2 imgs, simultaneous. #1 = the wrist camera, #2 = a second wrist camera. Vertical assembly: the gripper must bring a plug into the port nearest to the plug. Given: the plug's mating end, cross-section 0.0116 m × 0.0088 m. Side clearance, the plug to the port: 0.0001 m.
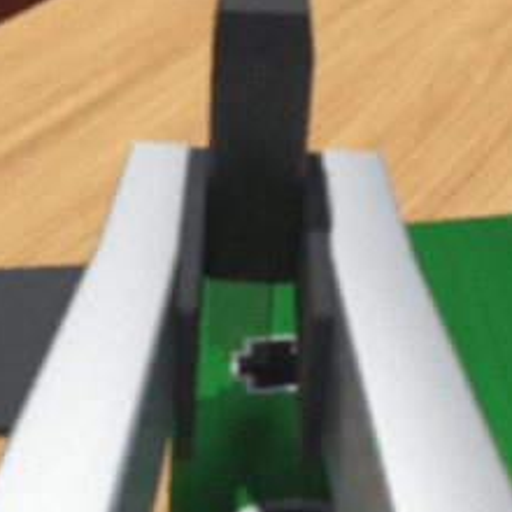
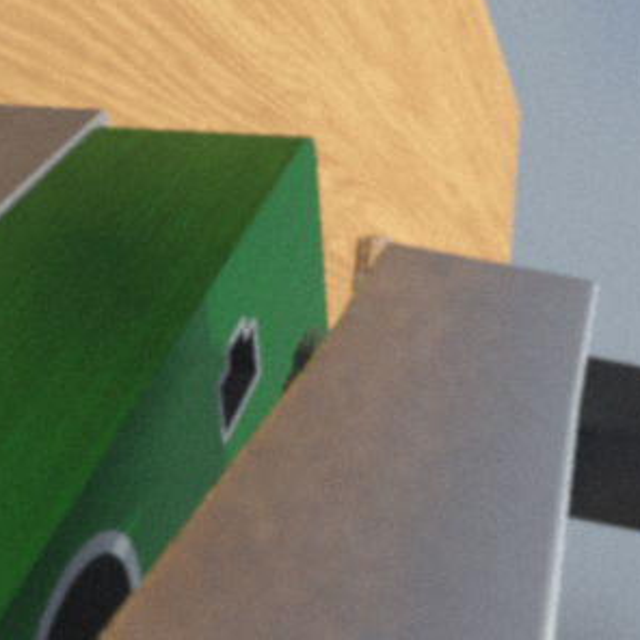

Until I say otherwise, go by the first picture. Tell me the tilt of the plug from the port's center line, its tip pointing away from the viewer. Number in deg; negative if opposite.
3
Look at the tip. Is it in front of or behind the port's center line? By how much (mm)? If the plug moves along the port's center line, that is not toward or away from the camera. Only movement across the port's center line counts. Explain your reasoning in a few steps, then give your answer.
The first picture: tip at (246, 338), port at (273, 363)
The second picture: tip at (297, 379), port at (239, 379)
Let g be the gap along the axis, d the offset away from the first picture's camera, and s the offset to the right in the first picture
s ≈ -3.7 mm
In the first picture it looks 3.9 mm out along the axis: 0.79 g + 0.61 d + 0.01 s = 3.9
In the second picture it looks -0.3 mm across the axis (down is positive): -0.63 d + 0.78 s = -0.3
Solving: g = 8.2 mm, d = -4.1 mm
Answer: In front, 4.1 mm
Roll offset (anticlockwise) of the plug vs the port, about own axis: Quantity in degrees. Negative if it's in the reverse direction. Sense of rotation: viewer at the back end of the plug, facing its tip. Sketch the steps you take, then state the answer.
Across its tip, its midline runs from (216, 337) to (275, 340)
Matched to the port, that would run from (216, 338) to (275, 339)
So it's rolled about 2° clockwise
Answer: -2
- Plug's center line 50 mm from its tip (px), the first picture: (263, 30)
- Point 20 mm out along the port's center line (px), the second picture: (411, 388)
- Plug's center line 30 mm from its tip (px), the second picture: (562, 431)
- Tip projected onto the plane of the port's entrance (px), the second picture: (224, 375)
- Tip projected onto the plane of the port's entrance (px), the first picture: (250, 383)
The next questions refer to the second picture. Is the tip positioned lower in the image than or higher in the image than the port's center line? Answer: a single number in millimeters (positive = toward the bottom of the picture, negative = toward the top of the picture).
-0.3
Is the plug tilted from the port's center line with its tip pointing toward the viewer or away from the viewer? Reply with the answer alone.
Toward
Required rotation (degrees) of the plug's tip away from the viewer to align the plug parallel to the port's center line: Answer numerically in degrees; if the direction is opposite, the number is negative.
2
